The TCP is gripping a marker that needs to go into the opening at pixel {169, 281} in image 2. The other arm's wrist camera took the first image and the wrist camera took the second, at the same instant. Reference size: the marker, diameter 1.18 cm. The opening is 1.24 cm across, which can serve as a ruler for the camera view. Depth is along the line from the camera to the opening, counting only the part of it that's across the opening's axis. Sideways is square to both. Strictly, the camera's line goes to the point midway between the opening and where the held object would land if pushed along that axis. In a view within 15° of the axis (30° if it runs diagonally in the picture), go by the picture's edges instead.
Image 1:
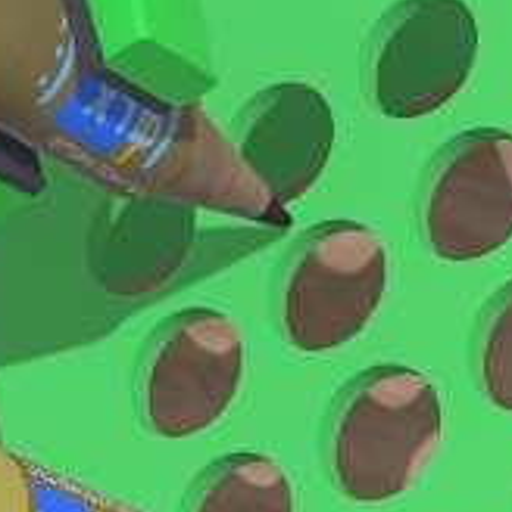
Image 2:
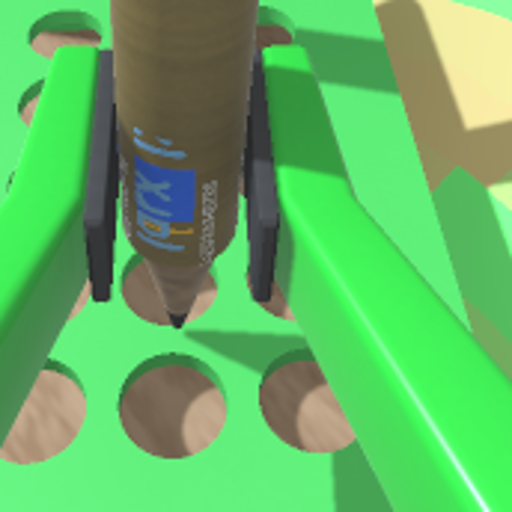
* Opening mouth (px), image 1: [325, 284]
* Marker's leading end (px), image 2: [177, 324]
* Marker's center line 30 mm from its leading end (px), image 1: [83, 94]
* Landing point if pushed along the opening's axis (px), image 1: [296, 227]
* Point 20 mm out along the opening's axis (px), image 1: [198, 206]
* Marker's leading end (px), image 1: [287, 222]
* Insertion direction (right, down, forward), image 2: [0.00, 0.74, 0.68]
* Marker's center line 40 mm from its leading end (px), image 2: [182, 94]
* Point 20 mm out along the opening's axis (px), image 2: [167, 180]
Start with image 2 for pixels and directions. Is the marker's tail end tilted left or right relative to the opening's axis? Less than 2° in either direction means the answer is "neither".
neither
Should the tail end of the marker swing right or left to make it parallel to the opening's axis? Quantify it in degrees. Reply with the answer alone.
Left, 1°
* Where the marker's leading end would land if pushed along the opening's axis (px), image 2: [177, 331]
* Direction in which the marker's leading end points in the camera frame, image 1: [0.54, 0.32, 0.78]
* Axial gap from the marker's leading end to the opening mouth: 1 mm
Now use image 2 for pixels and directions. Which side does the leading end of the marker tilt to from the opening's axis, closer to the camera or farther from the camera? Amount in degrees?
Farther, 1°
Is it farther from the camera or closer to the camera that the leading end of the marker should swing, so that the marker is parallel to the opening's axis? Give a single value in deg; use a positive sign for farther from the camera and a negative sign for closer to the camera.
-1
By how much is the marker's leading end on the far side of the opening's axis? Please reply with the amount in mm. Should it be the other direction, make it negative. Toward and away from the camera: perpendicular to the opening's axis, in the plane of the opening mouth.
-7
